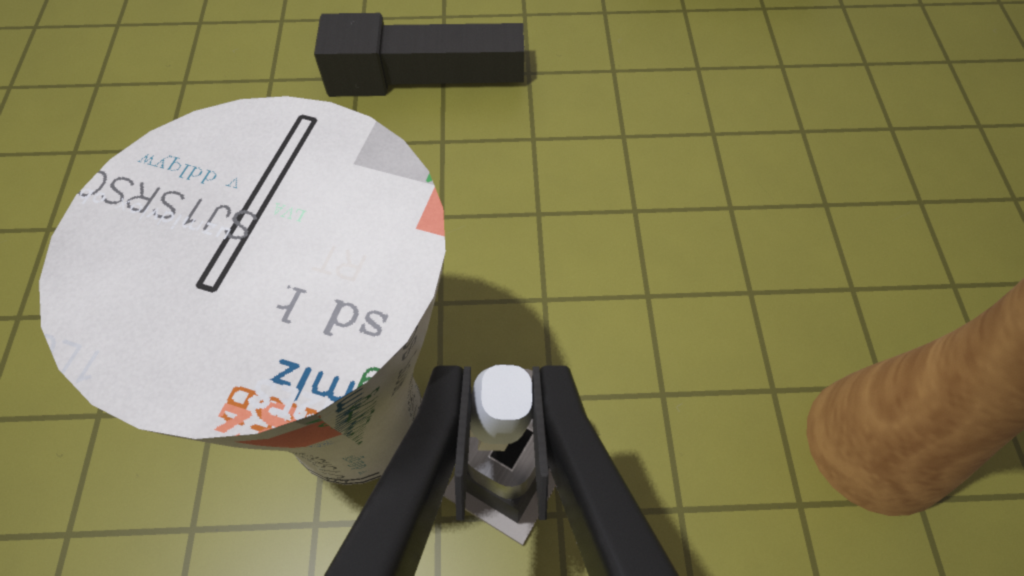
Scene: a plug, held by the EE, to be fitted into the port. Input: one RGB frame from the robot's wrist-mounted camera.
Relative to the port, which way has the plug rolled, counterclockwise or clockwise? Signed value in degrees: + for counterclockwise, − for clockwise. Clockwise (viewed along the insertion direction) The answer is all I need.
31.1

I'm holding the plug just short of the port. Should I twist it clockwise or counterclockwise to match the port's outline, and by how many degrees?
Clockwise, 31.1 degrees.

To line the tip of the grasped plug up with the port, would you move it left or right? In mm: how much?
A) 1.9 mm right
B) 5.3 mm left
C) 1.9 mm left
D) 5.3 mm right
D

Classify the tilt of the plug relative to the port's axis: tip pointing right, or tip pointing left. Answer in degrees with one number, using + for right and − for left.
-6.8

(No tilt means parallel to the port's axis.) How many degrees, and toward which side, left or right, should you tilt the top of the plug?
6.8 degrees, left

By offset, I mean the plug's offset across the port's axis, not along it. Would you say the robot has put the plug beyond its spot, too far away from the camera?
No

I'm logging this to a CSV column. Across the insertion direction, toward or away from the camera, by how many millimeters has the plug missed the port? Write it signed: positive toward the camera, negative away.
1.4

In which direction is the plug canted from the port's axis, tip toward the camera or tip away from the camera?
Away

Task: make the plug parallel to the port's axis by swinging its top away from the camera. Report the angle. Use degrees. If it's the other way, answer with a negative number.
4.5
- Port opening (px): (511, 444)
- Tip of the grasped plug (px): (491, 427)
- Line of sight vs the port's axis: 15.7 degrees
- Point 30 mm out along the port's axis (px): (512, 410)
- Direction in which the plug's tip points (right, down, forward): [-0.12, 0.41, 0.90]
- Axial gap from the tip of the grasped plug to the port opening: 20.7 mm
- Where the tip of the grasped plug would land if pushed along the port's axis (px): (493, 449)
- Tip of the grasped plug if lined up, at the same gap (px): (512, 421)
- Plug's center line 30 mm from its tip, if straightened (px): (488, 386)
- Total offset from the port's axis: 5.5 mm
